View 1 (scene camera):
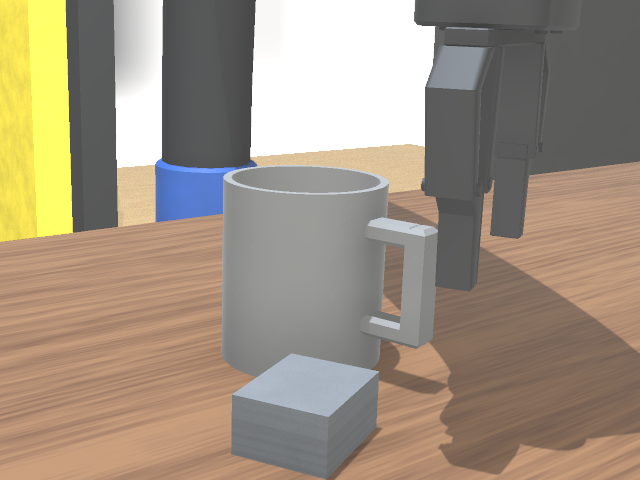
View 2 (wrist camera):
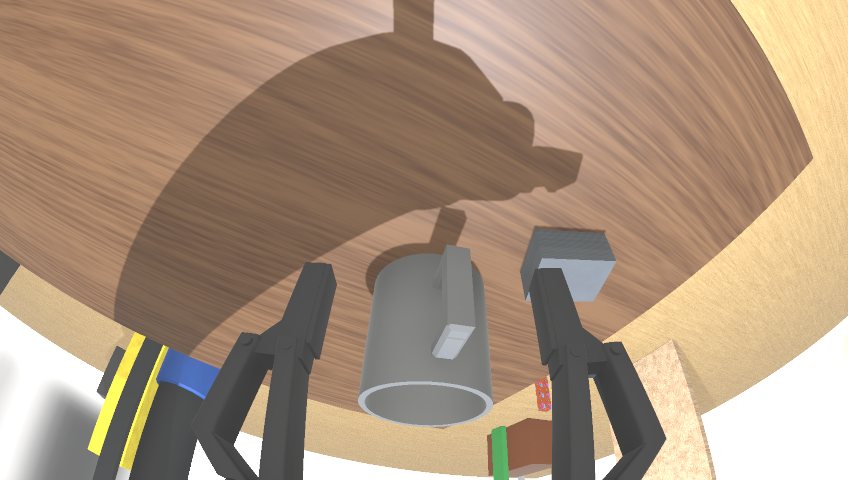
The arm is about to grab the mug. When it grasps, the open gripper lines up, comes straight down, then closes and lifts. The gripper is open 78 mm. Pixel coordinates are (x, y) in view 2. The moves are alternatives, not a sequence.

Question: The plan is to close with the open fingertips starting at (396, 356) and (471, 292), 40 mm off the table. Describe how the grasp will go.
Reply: A finger hits the mug on the way in.

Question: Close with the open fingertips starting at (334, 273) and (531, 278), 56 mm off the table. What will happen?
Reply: The fingers miss it, and close on air.

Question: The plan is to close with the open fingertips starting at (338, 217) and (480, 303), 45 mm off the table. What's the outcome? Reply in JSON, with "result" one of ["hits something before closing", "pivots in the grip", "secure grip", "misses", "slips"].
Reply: {"result": "slips"}

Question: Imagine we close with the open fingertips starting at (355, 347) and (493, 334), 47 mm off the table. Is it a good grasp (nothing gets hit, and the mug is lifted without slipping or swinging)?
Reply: Yes.

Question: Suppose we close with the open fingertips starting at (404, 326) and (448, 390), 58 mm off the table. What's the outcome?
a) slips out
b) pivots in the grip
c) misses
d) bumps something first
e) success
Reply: d

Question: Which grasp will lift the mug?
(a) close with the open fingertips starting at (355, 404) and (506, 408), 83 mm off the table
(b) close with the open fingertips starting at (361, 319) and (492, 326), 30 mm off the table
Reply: (b)
